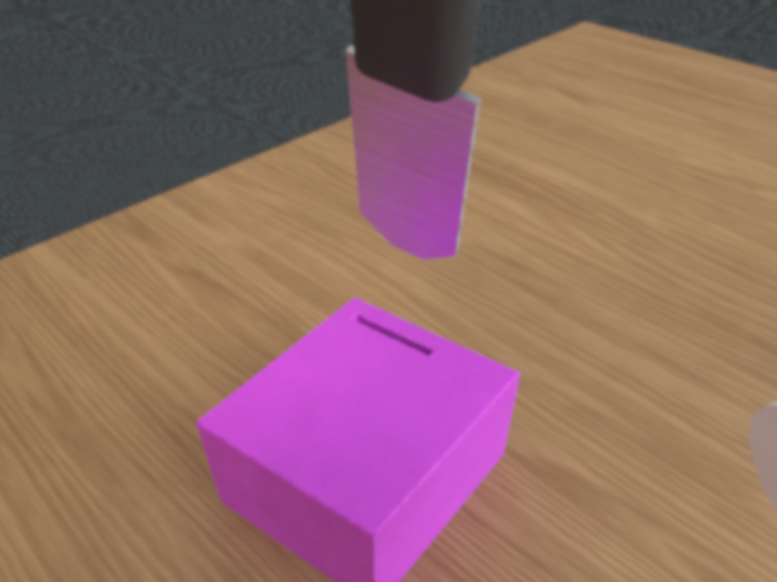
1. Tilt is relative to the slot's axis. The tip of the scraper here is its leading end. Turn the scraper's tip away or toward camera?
toward

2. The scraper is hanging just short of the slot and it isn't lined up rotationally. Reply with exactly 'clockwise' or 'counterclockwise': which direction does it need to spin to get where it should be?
clockwise

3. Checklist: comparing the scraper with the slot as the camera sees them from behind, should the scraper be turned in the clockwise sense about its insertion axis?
Yes

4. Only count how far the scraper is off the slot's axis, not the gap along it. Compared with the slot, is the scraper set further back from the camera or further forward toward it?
Further forward

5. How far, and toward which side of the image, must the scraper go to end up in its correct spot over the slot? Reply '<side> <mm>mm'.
left 3.8mm

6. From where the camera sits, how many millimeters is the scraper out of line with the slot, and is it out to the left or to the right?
3.8 mm, to the right
